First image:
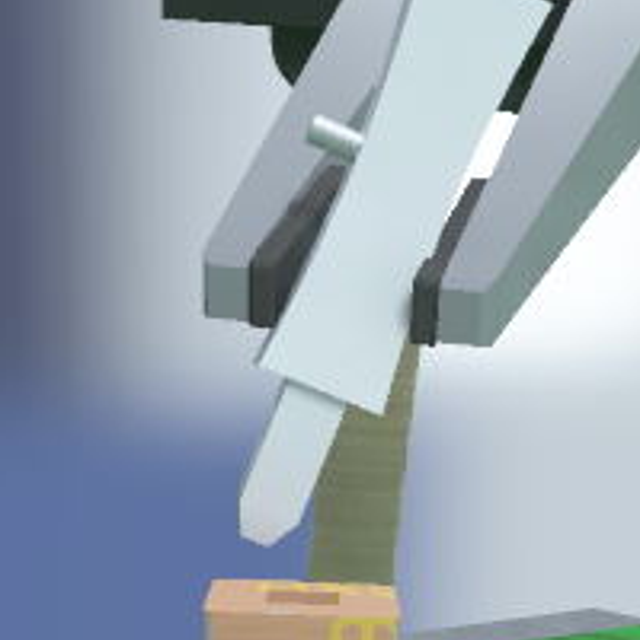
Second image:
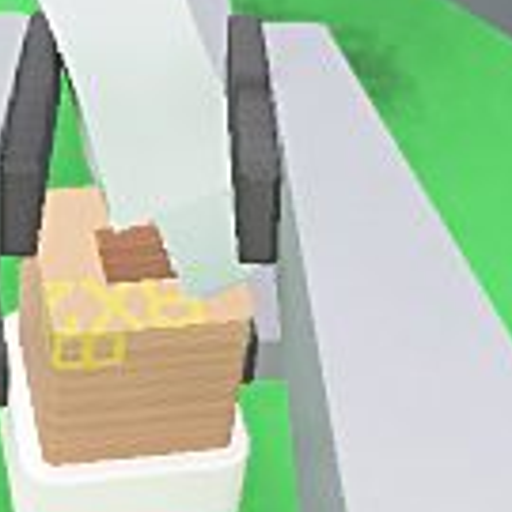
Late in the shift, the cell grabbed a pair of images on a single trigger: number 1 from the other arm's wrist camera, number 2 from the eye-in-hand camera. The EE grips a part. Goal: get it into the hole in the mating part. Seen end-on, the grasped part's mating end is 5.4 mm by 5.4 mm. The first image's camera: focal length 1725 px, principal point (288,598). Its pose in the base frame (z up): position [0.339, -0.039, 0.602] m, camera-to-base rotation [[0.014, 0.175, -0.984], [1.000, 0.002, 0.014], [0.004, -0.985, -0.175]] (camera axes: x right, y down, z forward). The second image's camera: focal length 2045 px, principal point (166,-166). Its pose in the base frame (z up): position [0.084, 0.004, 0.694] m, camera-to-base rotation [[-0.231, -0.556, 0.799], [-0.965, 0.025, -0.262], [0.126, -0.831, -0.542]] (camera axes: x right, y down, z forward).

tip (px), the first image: (254,539)
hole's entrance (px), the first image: (302,597)
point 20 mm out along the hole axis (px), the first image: (312,358)
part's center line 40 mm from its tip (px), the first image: (430,107)
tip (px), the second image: (216,281)
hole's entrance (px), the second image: (137,253)
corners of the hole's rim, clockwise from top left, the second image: (93,229), (166,223), (182,277), (106,284)
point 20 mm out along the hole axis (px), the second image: (159,62)
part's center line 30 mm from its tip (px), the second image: (118,17)
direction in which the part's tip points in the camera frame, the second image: [0.24, 0.74, 0.63]
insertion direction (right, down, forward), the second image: [-0.09, 0.83, 0.55]
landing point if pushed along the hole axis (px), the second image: (211,315)
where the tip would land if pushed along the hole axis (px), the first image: (252,581)

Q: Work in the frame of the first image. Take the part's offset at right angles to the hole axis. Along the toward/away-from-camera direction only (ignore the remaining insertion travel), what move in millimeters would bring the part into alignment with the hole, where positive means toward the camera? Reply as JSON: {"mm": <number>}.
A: {"mm": 7.3}

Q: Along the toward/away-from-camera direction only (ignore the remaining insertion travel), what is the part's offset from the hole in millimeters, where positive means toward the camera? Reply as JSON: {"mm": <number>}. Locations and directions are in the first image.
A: {"mm": -7.3}

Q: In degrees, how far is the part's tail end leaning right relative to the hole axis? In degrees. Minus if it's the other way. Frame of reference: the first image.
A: 20

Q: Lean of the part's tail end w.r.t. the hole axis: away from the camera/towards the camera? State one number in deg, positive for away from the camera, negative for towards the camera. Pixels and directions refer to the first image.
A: 3

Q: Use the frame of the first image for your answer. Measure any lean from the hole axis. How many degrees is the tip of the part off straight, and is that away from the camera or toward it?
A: 3°, toward the camera

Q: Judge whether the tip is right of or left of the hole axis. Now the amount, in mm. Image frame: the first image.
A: left, 4.4 mm

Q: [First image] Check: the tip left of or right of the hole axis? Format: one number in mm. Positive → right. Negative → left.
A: -4.4

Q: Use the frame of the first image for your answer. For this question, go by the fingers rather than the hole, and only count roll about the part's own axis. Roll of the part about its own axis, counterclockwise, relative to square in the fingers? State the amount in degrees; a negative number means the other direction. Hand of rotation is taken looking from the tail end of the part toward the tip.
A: 19

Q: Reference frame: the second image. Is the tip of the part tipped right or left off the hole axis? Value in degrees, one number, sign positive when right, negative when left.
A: 18

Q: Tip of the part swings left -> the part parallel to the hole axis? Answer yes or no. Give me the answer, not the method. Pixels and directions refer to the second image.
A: yes

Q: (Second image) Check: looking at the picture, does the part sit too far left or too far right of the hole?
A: Too far right

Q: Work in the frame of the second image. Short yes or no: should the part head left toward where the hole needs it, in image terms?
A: Yes
